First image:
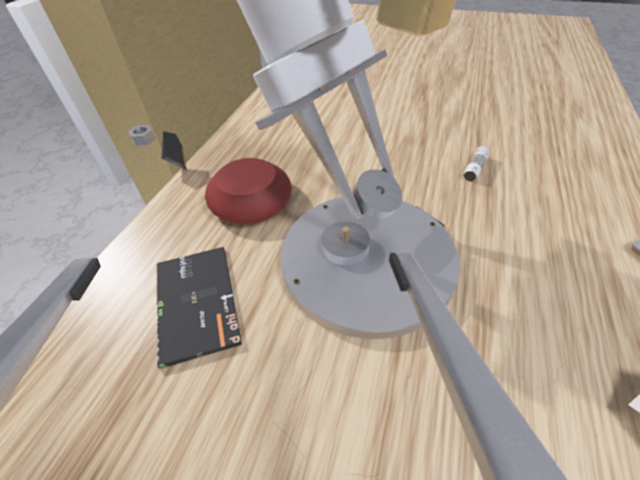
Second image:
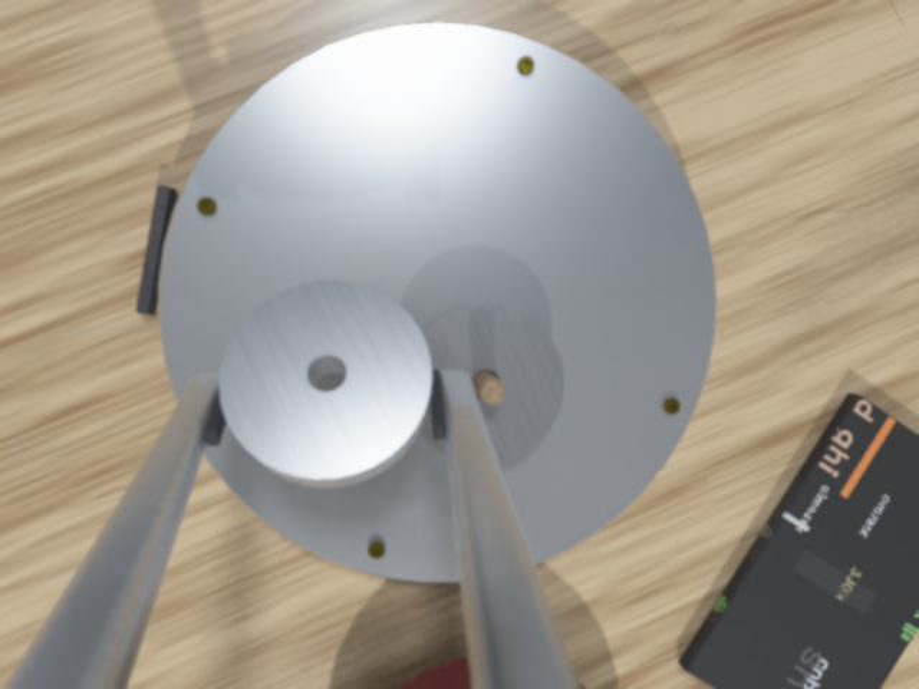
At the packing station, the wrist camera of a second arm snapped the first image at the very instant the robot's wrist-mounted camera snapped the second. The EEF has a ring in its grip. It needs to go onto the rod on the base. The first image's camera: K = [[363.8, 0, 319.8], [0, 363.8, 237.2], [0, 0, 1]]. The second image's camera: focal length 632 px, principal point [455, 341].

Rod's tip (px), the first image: [345, 228]
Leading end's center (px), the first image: [374, 196]
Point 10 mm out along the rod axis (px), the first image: [346, 220]
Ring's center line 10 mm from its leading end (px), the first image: [380, 190]
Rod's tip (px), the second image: [493, 391]
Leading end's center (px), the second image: [332, 389]
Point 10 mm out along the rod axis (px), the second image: [500, 398]
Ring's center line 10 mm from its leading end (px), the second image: [327, 374]
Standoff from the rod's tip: 11.0 mm
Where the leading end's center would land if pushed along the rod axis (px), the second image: [337, 382]
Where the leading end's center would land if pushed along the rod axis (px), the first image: [373, 206]

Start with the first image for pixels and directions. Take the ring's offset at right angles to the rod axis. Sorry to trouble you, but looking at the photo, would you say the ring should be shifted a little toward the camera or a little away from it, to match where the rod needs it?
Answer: toward

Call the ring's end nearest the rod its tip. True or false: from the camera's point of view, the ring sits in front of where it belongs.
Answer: False

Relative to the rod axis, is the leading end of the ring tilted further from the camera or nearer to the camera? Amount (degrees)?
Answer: 14 degrees further

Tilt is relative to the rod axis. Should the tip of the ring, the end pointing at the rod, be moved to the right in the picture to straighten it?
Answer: Yes

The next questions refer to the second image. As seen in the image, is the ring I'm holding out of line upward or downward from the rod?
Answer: upward

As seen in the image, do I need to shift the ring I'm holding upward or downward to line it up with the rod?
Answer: downward
